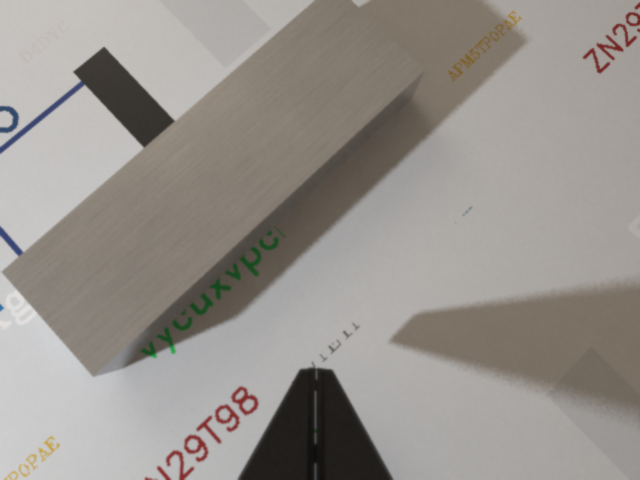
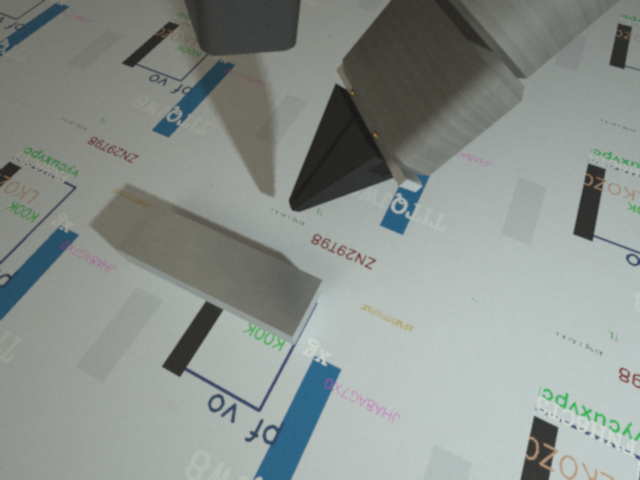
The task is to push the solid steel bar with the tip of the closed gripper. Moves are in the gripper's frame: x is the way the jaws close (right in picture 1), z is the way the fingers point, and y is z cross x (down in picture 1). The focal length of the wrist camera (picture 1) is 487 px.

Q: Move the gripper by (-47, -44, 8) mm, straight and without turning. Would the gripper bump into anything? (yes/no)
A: no

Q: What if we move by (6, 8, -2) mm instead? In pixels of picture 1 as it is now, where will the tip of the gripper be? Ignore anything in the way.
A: (335, 400)

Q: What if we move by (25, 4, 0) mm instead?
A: (403, 385)

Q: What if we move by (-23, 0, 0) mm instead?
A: (232, 373)
